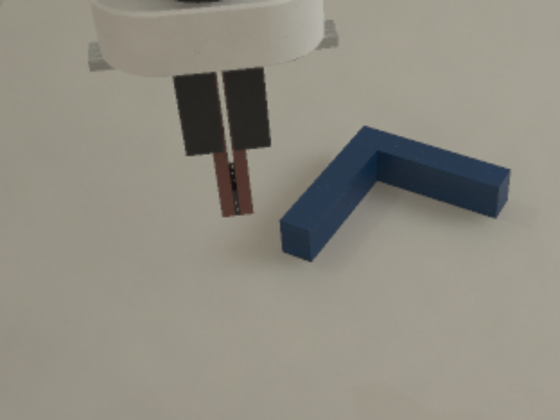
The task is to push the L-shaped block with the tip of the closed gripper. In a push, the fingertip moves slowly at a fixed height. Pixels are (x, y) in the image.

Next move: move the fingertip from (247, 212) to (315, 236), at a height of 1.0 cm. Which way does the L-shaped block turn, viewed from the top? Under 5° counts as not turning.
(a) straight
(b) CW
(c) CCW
c
